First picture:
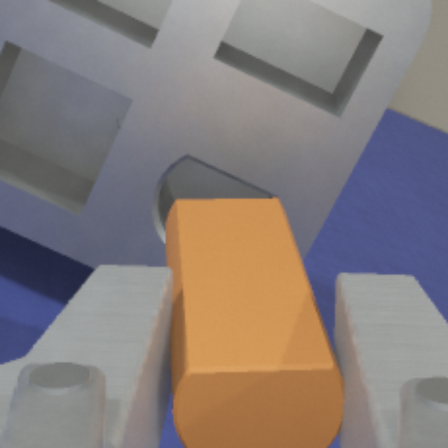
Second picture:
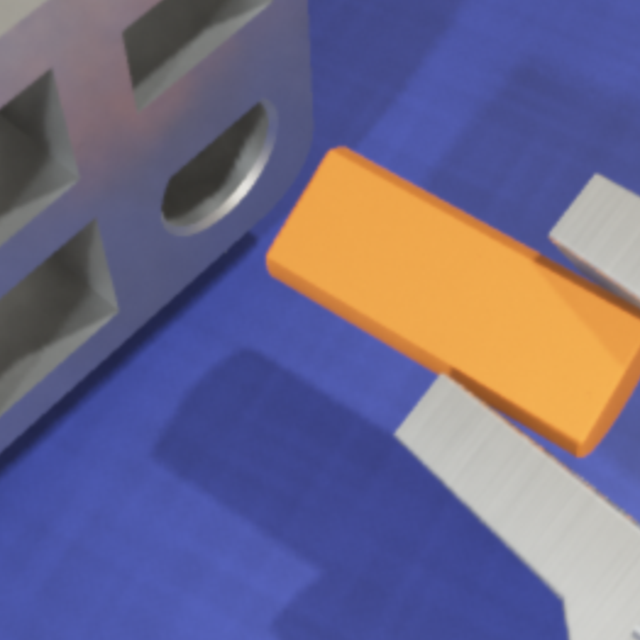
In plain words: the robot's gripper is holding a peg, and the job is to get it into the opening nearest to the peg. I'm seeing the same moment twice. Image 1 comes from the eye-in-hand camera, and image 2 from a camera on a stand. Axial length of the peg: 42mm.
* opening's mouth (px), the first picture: [215, 209]
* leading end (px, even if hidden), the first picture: [226, 229]
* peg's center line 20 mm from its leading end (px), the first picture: [239, 299]
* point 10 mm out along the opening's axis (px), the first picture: [212, 233]
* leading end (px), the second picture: [307, 211]
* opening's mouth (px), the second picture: [220, 168]
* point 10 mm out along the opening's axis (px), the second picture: [279, 212]
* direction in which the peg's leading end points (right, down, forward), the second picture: [-0.80, -0.46, 0.39]
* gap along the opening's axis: 13.8 mm
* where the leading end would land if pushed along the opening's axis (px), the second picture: [225, 148]
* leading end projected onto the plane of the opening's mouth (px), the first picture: [229, 196]
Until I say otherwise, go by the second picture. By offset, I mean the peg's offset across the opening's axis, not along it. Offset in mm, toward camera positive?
2.2 mm
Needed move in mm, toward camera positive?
-2.2 mm
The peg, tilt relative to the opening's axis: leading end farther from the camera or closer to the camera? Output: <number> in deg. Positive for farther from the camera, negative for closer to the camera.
-3
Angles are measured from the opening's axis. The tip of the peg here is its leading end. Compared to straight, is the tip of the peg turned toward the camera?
Yes
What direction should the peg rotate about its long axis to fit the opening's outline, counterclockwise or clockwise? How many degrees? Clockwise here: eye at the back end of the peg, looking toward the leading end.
24 deg clockwise
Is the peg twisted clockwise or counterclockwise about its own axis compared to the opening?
counterclockwise
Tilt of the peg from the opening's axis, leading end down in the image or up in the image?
down
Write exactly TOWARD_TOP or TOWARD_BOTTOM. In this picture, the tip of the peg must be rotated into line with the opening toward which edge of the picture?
TOWARD_TOP
